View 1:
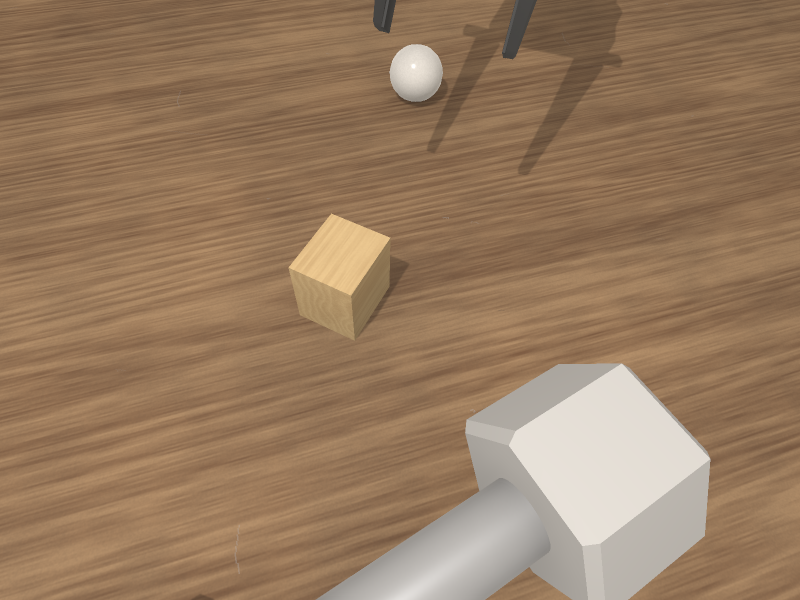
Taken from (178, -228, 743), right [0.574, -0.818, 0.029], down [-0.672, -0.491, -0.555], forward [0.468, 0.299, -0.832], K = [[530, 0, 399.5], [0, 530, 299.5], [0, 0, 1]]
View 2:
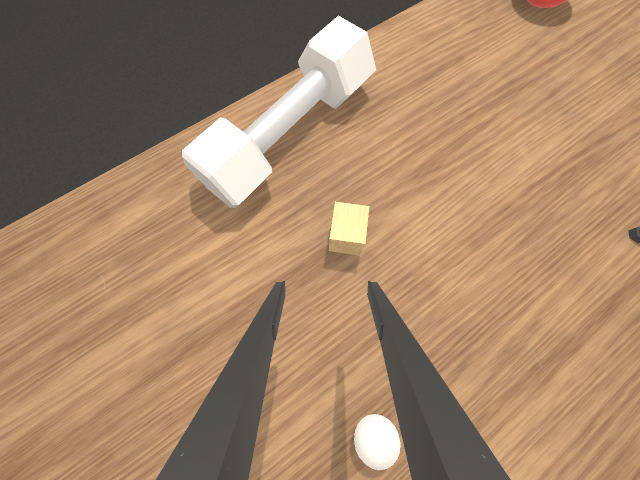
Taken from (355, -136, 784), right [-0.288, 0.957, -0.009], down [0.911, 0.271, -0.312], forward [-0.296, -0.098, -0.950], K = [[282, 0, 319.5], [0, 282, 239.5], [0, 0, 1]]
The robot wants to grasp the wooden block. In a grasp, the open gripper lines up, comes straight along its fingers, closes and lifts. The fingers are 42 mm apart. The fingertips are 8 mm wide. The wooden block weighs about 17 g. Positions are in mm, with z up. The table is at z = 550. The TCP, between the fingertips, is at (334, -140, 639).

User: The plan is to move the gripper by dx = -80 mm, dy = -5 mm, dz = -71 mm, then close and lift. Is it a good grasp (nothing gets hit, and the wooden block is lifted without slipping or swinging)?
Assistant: Yes.
